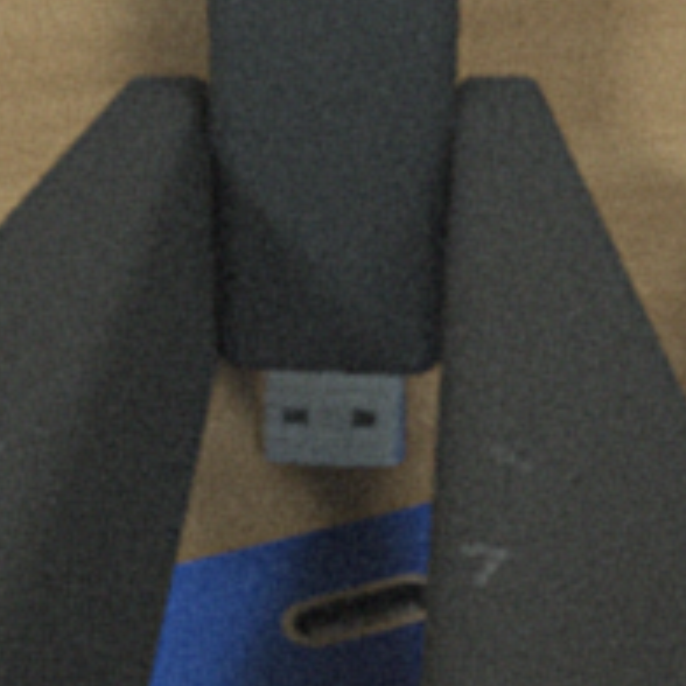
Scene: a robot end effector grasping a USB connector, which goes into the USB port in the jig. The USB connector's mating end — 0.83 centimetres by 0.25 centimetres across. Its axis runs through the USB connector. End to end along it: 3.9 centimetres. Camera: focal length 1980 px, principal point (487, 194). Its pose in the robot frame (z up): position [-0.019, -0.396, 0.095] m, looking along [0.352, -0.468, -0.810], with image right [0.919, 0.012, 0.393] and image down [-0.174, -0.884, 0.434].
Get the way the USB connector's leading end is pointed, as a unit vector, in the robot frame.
[-0.03, -1.00, 0.00]
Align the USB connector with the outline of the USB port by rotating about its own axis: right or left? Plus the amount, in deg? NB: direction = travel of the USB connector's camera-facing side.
right, 24°
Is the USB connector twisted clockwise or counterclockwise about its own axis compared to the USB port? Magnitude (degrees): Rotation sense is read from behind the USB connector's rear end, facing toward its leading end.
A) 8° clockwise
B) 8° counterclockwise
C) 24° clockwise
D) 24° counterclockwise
C
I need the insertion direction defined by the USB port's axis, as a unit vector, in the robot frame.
[0.00, -1.00, 0.00]
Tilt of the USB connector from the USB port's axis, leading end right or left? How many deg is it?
left, 2°
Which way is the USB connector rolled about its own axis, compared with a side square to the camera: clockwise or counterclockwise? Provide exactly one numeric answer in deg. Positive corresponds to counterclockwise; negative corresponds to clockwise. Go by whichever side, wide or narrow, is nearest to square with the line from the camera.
-4
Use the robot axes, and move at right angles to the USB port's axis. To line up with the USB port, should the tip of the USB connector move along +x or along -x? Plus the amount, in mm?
+x, 1.4 mm
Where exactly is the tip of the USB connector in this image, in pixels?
(331, 454)
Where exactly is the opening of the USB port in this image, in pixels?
(365, 610)
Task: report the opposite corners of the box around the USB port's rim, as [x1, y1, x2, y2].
[292, 582, 436, 639]
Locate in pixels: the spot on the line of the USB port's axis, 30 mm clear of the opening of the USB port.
(355, 144)
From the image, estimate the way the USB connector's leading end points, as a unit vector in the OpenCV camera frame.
[-0.04, 0.89, 0.46]
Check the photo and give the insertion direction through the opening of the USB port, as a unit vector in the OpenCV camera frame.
[-0.01, 0.88, 0.47]
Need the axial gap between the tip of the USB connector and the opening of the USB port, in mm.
10.6 mm
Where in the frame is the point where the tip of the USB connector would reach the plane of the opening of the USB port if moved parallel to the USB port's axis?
(336, 606)
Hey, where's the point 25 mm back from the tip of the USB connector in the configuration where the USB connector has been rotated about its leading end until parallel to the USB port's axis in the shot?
(318, 38)
